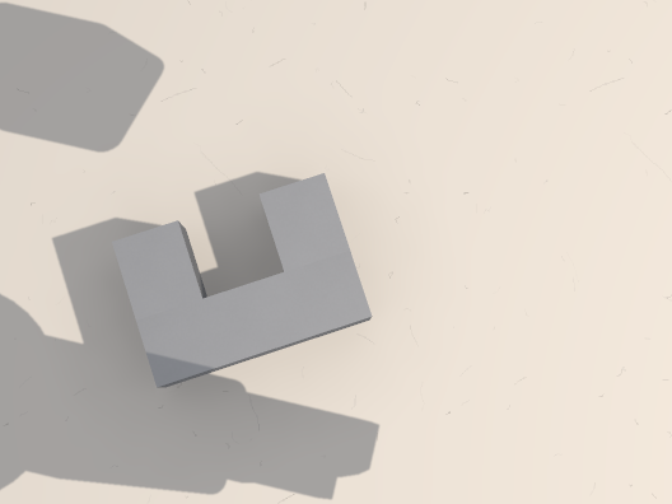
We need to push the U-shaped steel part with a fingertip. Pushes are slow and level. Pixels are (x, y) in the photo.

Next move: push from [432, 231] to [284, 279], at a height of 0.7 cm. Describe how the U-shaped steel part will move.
It slides along with almost no turn.
